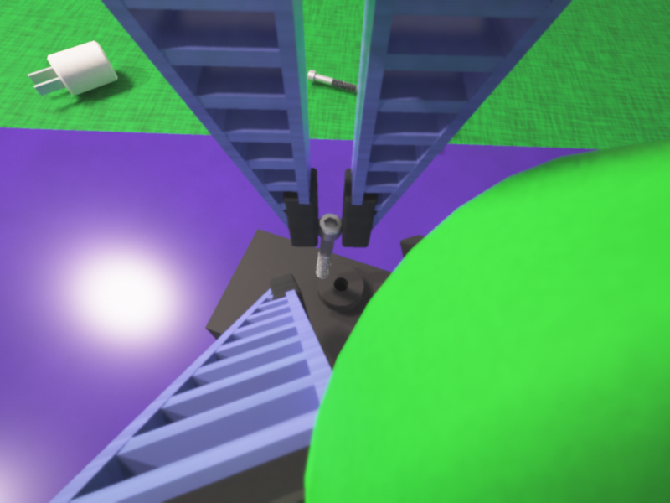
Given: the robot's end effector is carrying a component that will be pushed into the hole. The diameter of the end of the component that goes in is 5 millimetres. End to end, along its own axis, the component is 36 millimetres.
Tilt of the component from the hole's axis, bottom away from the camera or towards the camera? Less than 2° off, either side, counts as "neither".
neither
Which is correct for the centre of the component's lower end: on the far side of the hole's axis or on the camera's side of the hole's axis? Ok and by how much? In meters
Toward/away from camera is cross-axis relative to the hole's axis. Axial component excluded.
far side, 0.0002 m
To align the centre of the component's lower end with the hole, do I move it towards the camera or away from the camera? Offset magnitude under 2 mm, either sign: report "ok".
ok
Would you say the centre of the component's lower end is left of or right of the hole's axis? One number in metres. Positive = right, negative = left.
-0.0080
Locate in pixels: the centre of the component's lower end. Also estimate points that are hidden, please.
(322, 273)
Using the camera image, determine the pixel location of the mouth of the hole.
(341, 284)
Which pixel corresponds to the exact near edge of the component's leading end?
(321, 278)
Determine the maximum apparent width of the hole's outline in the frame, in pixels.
15 px
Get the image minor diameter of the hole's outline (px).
14 px
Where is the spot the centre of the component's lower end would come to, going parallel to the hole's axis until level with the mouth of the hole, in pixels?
(321, 282)
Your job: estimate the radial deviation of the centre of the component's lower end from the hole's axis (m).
0.0080 m
